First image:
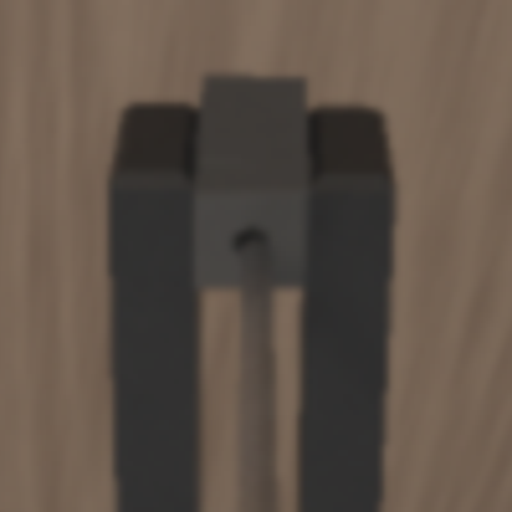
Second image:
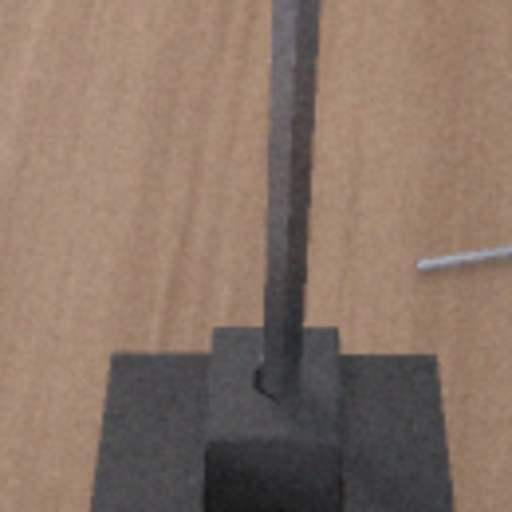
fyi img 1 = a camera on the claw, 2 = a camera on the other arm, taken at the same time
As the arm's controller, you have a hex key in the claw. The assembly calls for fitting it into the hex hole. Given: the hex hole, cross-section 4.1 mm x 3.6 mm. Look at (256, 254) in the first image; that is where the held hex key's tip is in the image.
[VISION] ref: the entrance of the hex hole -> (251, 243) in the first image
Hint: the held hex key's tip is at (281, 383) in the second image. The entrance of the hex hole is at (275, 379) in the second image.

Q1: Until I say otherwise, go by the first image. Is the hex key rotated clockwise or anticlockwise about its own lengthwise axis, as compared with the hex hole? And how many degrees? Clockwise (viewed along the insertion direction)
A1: 0 degrees
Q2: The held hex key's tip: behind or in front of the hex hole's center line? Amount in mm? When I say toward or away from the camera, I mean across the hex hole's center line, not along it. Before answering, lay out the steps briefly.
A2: The first image: tip at (256, 254), hex hole at (251, 243)
The second image: tip at (281, 383), hex hole at (275, 379)
Let g be the gap along the axis, d the offset away from the first image's camera, and s the offset to the right in the first image
s ≈ 0.5 mm
In the first image it looks 1.1 mm out along the axis: 0.56 g + 0.83 d = 1.1
In the second image it looks -0.3 mm out along the axis: 0.58 g - 0.82 d = -0.3
Solving: g = 0.7 mm, d = 0.9 mm
So: behind, 0.9 mm
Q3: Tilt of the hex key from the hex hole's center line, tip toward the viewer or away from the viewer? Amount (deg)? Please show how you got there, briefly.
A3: If it were straight, the hex key would be seen about 35° from end-on
It's seen about 30° from end-on
Its rear end leans 35 - 30 = 5° toward the viewer, so its tip points away from the viewer
So: away, 5 degrees
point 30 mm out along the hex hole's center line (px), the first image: (248, 436)
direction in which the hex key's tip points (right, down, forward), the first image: [-0.05, -0.50, 0.86]
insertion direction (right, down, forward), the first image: [-0.04, -0.57, 0.82]
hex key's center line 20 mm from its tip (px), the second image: (287, 214)
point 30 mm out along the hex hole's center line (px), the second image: (280, 134)
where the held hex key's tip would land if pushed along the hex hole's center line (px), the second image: (281, 388)
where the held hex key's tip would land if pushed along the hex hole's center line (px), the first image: (256, 250)
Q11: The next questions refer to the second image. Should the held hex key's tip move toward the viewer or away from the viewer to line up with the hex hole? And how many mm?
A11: away, 0.9 mm
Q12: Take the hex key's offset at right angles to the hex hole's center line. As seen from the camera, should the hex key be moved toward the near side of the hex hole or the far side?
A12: far
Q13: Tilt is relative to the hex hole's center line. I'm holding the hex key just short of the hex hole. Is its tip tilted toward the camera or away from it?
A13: Toward the camera.
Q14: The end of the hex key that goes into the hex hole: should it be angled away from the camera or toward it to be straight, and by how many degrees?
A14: Away from the camera, 4°
